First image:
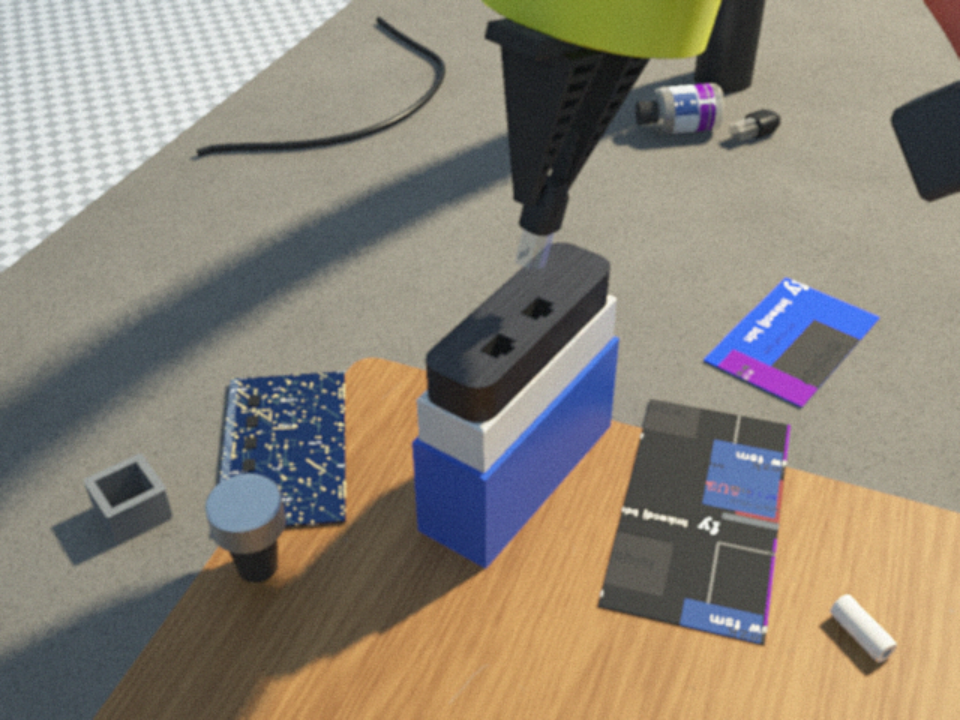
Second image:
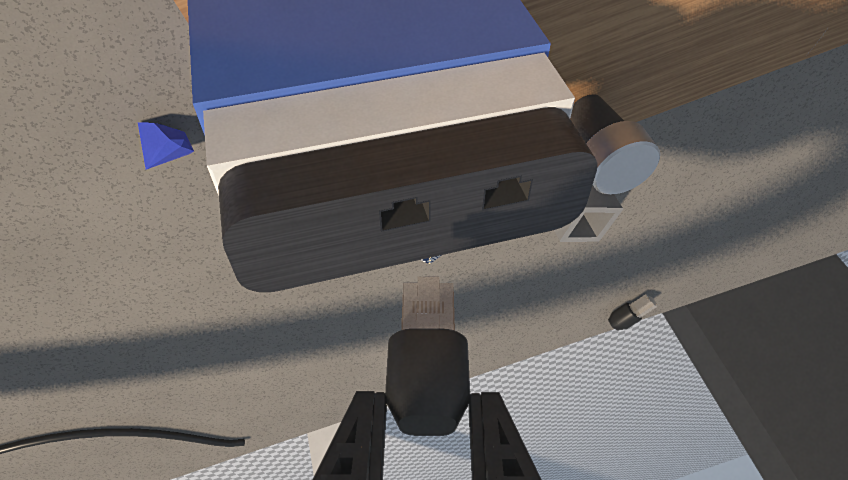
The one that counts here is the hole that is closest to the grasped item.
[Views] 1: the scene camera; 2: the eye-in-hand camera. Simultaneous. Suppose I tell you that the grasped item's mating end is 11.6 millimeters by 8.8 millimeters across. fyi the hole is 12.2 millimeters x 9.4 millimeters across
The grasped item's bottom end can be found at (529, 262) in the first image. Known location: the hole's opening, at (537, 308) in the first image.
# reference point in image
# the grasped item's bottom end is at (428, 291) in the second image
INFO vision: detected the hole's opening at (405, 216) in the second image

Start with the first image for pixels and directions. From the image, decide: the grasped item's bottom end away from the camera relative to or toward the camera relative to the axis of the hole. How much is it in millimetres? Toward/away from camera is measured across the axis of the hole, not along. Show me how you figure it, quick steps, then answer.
The first image: tip at (529, 262), hole at (537, 308)
The second image: tip at (428, 291), hole at (405, 216)
Let g be the gap along the axis, d the offset away from the first image's camera, and s the offset to the right in the first image
s ≈ -3.4 mm
In the first image it looks 17.3 mm out along the axis: 0.78 g + 0.63 d = 17.3
In the second image it looks -0.5 mm across the axis (right is positive): -0.93 d - 0.37 s = -0.5
Solving: g = 20.7 mm, d = 1.9 mm
Answer: away, 1.9 mm
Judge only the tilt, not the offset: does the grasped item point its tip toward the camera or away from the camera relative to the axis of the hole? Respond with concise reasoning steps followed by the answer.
If it were straight, the grasped item would be seen about 53° from end-on
It's seen about 65° from end-on
Its rear end leans 65 - 53 = 12° away from the camera, so its tip points toward the camera
Answer: toward
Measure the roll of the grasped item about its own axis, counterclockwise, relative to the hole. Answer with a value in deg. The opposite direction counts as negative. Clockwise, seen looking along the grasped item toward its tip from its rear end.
-1
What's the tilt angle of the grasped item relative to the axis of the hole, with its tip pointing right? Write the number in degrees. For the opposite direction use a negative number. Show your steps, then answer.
Tip at (529, 262)
30 mm back along its center line: (549, 190)
If it were straight, that would be at (531, 195)
The difference has a component of 17.8 px right
At about 2.76 px/mm, that's 17.8 / 2.76 = 6.4 mm
Its rear end leans asin(6.4 / 30) = 12° that way, so its tip points left
Answer: -12
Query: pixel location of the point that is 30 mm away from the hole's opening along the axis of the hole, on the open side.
(539, 245)
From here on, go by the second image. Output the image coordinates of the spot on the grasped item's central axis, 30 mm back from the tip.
(427, 408)
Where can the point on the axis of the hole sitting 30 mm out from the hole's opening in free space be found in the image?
(438, 315)
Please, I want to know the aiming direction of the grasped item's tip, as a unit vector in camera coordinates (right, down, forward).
[0.01, -0.72, 0.69]
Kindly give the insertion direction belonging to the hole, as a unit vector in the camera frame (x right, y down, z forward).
[-0.26, -0.75, 0.61]
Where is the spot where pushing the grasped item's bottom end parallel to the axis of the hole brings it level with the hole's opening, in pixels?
(406, 225)
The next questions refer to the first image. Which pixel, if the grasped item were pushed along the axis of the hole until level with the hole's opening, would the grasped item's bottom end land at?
(528, 305)
